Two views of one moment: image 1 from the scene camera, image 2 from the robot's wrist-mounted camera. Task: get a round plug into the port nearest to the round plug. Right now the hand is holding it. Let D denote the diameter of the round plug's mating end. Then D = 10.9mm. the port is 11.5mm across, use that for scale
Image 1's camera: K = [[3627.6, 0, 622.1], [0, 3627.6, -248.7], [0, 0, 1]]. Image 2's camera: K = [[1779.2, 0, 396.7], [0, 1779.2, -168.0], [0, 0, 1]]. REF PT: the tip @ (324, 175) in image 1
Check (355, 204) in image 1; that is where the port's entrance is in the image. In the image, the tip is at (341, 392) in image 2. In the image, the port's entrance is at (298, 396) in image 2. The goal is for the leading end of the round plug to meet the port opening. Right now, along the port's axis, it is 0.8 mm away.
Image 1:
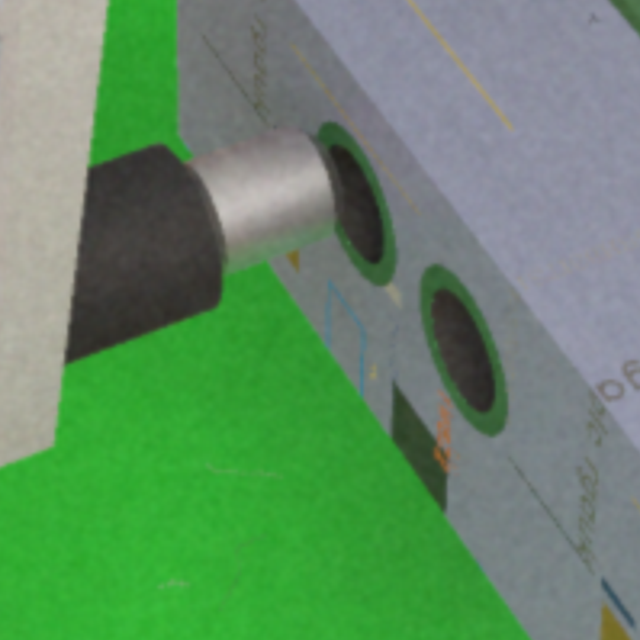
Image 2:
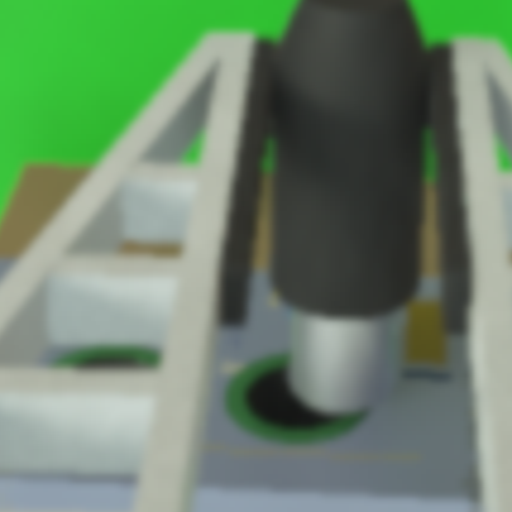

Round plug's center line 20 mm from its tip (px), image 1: (123, 248)
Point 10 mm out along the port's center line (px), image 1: (256, 241)
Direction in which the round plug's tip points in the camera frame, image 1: [0.86, -0.28, 0.44]
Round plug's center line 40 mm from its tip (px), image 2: (353, 47)
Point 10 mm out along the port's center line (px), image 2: (300, 315)
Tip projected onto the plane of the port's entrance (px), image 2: (341, 399)
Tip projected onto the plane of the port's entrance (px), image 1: (332, 172)

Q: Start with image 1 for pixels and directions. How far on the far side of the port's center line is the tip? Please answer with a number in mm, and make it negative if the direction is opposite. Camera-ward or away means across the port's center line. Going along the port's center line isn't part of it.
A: +3

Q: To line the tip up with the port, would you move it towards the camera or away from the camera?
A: Towards

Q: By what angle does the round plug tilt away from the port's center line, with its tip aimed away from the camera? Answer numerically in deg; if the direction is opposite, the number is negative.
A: 0

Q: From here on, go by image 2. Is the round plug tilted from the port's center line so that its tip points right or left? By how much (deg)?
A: 0°
